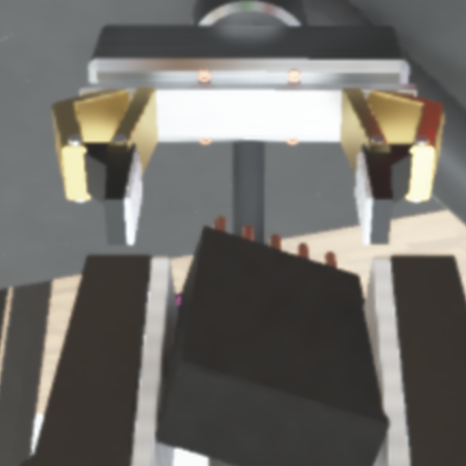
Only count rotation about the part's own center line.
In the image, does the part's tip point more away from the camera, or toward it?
Away
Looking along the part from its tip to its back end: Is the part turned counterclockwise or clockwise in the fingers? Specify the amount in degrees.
Counterclockwise, 19 degrees
